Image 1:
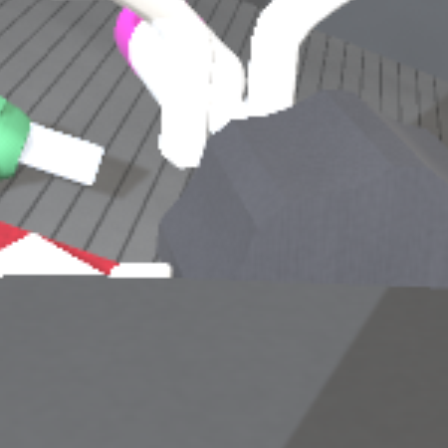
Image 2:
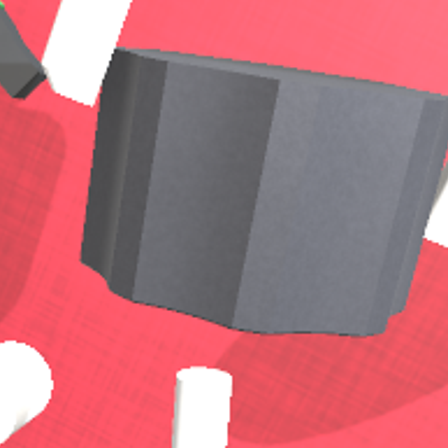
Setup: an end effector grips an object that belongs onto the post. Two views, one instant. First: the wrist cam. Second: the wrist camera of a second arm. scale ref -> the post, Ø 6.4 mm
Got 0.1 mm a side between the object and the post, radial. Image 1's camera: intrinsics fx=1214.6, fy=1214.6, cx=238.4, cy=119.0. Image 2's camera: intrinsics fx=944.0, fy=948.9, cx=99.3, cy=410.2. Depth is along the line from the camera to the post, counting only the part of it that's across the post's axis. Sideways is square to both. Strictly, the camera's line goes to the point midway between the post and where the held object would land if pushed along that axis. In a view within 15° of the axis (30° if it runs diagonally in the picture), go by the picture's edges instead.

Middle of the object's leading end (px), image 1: (311,237)
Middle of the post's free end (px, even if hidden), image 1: (298,202)
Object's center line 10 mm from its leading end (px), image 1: (338,278)
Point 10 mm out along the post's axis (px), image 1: (329,240)
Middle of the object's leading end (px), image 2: (239,283)
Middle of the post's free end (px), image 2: (204,376)
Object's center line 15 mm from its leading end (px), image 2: (266,144)
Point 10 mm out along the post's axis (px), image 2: (211,291)
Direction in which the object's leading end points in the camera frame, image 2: [-0.13, 0.91, 0.39]
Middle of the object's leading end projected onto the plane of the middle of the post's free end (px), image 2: (230,381)
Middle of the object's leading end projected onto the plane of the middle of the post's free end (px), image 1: (276,194)
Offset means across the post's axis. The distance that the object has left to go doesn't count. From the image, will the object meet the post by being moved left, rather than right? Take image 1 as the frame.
No
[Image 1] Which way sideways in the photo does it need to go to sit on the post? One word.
right
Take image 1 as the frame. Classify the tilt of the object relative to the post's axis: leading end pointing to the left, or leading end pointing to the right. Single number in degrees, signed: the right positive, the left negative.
2.7
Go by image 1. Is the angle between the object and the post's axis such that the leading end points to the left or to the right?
Right
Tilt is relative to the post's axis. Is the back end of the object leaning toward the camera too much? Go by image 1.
Yes
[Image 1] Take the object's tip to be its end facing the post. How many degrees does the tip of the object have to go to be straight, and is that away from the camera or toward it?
5.1°, toward the camera
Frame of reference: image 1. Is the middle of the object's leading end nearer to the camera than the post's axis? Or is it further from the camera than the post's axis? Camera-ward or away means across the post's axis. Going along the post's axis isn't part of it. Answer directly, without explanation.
Nearer
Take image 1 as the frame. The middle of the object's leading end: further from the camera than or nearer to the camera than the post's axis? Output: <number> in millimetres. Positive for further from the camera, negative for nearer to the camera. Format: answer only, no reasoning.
-2.9
